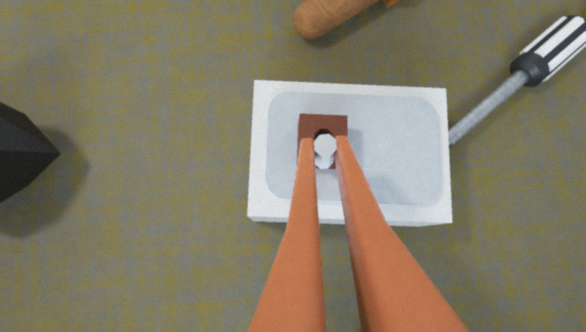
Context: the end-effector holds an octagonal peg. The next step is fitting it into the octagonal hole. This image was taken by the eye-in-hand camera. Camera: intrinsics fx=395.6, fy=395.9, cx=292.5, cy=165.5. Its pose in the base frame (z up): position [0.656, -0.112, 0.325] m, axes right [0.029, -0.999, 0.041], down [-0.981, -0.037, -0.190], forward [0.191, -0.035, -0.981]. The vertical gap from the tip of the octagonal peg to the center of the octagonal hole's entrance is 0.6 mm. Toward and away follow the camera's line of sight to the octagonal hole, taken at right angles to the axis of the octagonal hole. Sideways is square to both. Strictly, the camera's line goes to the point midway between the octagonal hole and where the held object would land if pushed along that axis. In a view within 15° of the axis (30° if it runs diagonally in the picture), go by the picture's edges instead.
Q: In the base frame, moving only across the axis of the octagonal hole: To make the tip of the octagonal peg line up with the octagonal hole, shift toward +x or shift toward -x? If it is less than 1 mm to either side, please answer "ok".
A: +x

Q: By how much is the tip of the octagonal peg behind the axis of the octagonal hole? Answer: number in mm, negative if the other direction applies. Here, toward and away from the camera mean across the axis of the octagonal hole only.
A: -8.4

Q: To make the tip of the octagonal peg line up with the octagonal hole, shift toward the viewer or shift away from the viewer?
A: Away

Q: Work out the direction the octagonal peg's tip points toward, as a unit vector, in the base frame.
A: [0.06, -0.10, -0.99]

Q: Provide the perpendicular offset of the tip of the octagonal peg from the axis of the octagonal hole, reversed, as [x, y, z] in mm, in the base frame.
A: [9.4, 0.2, 0.0]

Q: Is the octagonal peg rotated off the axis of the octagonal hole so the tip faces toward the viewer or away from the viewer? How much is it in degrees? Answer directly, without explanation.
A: Away, 5°

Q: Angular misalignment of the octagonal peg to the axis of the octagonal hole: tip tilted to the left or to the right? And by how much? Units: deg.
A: Right, 4°

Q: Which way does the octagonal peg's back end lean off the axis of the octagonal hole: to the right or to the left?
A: Left

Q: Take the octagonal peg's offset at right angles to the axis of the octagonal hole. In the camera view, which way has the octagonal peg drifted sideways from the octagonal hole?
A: To the right

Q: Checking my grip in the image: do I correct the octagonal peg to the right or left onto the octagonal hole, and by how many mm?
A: Left, 4.1 mm

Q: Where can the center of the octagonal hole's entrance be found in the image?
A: [323, 137]

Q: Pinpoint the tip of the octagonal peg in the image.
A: [323, 159]

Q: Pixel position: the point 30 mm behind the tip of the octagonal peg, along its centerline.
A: [325, 145]

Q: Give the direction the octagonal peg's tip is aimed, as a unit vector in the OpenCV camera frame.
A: [0.06, 0.14, 0.99]

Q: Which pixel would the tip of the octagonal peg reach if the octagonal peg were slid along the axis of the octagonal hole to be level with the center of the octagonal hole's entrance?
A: [323, 160]

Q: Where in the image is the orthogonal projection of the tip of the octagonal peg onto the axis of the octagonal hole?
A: [323, 137]
